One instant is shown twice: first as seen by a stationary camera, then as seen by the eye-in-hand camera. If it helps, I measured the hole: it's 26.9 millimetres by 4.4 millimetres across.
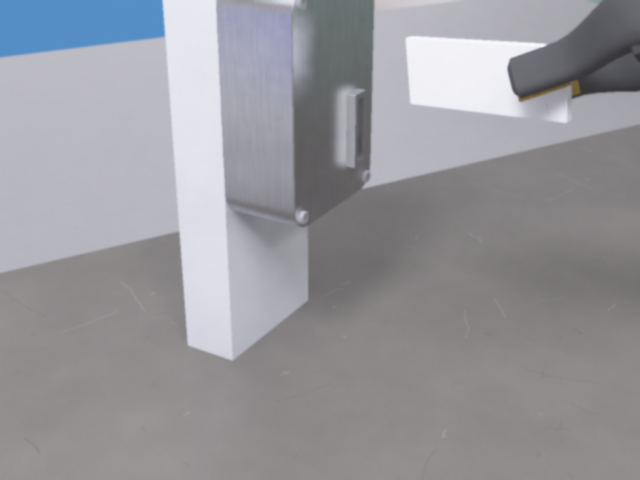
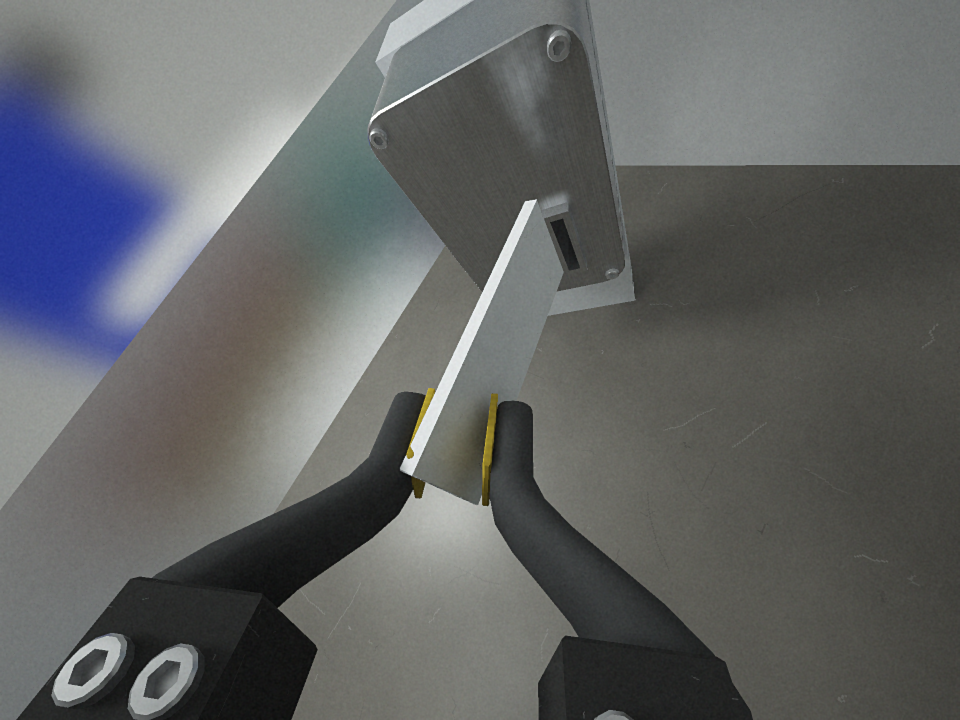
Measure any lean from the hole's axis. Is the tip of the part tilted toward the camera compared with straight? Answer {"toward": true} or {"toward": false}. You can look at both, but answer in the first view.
{"toward": false}

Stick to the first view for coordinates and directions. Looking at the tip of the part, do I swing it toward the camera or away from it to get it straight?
Toward

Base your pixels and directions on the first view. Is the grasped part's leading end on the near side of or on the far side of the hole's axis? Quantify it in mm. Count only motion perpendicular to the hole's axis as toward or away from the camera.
7.7 mm to the near side

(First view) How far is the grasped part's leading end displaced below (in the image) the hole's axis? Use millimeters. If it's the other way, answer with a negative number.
-26.4

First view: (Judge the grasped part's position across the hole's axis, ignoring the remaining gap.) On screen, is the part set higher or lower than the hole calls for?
higher

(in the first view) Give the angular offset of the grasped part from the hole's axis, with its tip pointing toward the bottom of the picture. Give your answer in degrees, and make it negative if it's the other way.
2

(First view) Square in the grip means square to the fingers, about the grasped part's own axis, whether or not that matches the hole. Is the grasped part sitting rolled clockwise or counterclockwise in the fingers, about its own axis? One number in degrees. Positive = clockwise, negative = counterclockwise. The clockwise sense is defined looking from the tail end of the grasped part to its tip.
-25

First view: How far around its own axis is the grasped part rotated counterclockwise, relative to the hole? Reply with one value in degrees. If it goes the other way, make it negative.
1

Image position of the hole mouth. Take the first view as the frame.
(360, 129)

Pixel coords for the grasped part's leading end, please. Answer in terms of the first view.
(410, 70)

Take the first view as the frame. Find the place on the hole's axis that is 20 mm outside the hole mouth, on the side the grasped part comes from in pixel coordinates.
(403, 137)

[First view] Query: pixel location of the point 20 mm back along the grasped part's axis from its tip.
(451, 74)

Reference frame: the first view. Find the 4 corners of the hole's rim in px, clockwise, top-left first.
(358, 99), (363, 96), (362, 158), (357, 161)

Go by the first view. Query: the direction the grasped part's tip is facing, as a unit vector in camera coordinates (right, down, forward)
[-0.69, -0.20, 0.70]

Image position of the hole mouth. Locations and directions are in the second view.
(566, 246)

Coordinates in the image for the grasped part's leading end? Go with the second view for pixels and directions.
(546, 239)

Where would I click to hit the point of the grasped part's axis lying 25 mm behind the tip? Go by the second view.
(516, 311)

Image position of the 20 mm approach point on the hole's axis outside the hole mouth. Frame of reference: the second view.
(567, 291)

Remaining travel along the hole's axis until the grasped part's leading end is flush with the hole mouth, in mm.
21.4 mm

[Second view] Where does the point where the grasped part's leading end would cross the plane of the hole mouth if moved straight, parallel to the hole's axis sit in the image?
(546, 185)

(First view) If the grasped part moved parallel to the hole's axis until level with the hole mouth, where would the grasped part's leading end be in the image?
(362, 63)

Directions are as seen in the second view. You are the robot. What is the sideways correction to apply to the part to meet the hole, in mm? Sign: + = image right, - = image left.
+6.2 mm
